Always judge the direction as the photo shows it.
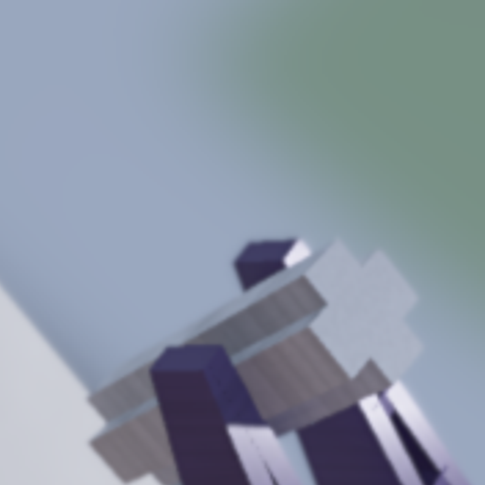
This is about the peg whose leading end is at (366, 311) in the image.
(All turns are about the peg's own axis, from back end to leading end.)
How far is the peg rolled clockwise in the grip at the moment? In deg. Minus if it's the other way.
5.1
